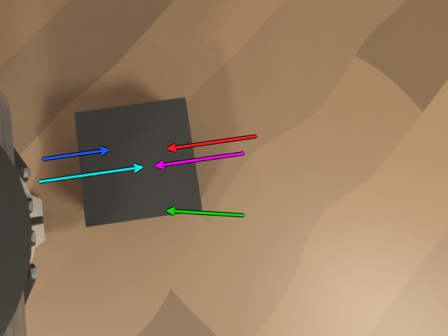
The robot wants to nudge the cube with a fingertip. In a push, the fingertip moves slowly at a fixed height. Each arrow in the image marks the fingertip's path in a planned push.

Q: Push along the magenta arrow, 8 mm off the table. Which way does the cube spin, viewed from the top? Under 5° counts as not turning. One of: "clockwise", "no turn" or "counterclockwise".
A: no turn

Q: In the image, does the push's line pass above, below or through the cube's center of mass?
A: Through it

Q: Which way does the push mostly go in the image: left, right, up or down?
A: left
